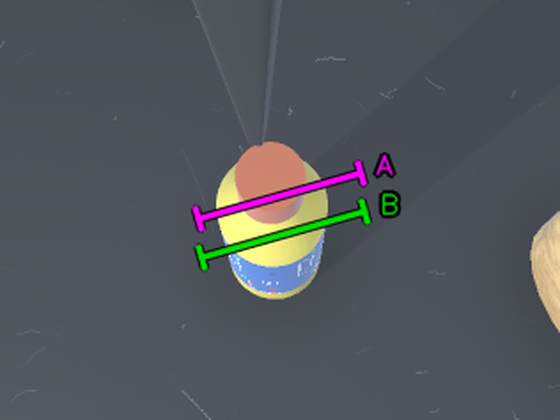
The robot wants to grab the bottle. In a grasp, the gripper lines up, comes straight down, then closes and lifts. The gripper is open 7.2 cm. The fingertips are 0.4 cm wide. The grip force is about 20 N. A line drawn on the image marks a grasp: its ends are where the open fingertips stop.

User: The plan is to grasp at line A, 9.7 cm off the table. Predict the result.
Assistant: It's held firmly, and lifts cleanly.
